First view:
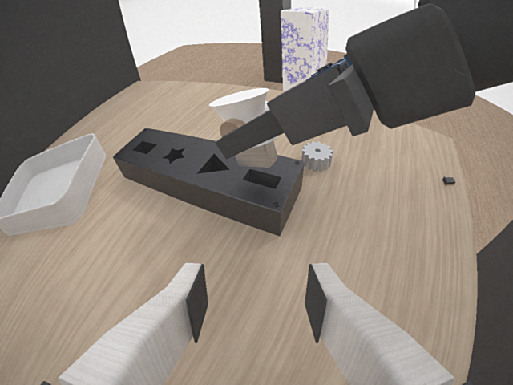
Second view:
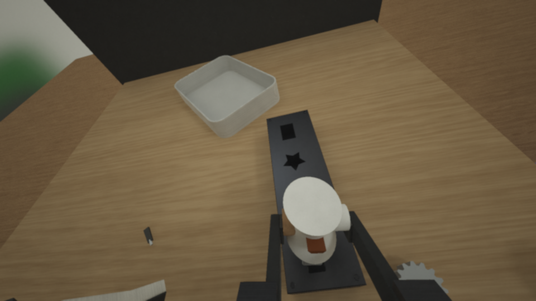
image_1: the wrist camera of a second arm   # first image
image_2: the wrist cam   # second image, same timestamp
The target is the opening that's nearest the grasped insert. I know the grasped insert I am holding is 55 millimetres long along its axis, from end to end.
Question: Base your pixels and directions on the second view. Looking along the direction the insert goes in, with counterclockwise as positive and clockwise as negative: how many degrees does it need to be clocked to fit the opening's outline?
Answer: 4°

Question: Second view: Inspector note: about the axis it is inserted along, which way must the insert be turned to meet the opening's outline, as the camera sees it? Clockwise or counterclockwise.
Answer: counterclockwise
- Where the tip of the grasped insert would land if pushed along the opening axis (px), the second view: (310, 250)
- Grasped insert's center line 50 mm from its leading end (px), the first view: (239, 103)
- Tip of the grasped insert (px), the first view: (258, 162)
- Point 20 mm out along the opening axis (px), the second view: (312, 247)
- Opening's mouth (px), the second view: (313, 252)
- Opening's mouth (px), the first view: (262, 178)

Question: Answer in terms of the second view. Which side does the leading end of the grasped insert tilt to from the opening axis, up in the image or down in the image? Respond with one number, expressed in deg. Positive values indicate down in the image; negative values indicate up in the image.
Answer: 17

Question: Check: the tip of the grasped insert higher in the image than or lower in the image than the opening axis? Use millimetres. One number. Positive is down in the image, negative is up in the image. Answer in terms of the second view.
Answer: -1

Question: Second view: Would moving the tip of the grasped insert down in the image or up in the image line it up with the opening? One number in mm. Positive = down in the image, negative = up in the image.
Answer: 1
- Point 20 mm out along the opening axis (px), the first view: (260, 161)
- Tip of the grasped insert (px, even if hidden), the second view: (309, 245)

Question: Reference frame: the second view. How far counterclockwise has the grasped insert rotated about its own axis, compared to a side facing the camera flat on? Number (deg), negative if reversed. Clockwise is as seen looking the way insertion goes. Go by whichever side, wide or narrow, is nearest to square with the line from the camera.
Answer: 11

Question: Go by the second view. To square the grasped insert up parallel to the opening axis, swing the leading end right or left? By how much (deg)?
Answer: Right, 6°
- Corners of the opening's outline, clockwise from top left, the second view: (301, 235), (317, 232), (326, 271), (308, 273)
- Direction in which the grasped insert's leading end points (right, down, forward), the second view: [0.10, 0.81, 0.57]
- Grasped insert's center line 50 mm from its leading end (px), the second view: (311, 207)

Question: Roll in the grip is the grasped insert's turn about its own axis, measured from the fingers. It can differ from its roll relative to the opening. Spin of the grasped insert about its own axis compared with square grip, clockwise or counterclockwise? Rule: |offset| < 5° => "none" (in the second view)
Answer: none
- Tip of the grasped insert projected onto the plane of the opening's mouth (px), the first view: (259, 179)

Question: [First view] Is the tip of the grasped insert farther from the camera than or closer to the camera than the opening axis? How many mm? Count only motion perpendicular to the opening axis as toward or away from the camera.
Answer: Closer, 1 mm
